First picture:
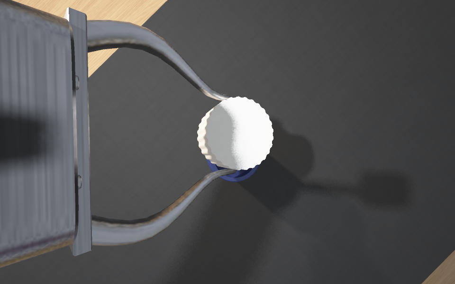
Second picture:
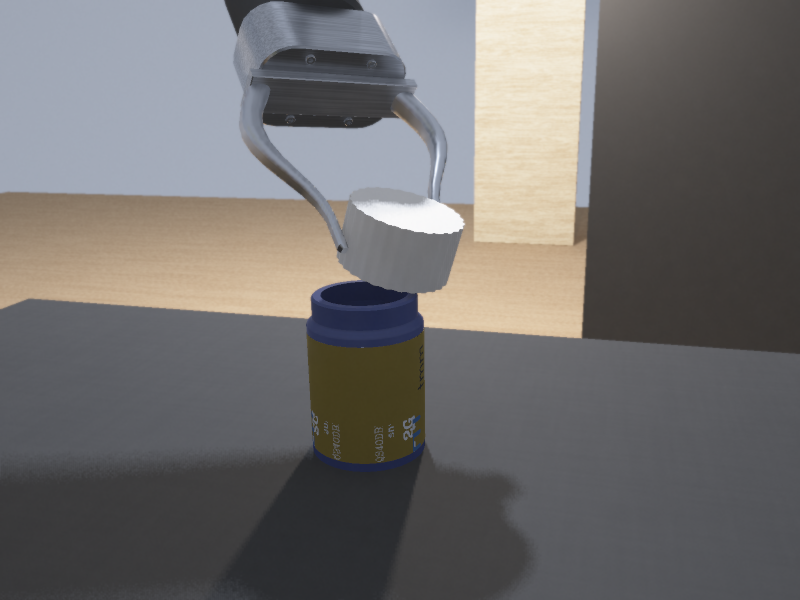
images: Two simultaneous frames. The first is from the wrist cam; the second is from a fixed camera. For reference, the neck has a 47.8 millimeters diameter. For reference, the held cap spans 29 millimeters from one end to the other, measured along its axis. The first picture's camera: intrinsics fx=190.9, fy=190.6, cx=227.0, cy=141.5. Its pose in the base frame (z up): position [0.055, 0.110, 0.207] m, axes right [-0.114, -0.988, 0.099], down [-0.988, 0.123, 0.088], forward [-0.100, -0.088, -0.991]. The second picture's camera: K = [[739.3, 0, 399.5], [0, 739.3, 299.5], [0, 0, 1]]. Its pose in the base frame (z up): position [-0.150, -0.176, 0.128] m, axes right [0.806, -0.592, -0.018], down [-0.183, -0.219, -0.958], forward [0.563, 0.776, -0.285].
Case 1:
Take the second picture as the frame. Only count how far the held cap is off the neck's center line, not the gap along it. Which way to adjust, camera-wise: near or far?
Near.
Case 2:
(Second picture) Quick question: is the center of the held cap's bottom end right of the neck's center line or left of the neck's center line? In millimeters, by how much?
13 mm right
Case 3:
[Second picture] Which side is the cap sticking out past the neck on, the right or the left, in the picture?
right
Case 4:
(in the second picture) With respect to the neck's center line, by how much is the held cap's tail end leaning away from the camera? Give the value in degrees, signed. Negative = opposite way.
-10
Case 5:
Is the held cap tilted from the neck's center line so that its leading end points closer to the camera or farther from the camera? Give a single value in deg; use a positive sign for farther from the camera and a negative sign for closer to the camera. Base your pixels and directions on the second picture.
10
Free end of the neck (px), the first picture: x=235, y=156
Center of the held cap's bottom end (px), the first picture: x=227, y=136
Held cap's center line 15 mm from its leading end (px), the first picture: x=234, y=134
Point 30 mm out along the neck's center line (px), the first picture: x=241, y=163
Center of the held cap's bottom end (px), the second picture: x=392, y=266
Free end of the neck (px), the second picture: x=364, y=293
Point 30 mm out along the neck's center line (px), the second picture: x=362, y=226
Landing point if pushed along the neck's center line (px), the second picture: x=392, y=283
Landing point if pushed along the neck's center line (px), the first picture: x=226, y=136
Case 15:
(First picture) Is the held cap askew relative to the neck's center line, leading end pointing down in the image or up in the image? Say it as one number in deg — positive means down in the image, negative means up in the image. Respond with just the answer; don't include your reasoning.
8
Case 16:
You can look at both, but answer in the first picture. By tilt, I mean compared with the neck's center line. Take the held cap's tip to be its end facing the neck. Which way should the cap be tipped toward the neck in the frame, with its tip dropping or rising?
rising
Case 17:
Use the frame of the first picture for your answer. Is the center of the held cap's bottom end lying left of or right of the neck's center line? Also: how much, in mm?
8 mm left
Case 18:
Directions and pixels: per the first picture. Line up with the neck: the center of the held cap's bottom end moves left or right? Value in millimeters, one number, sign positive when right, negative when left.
8
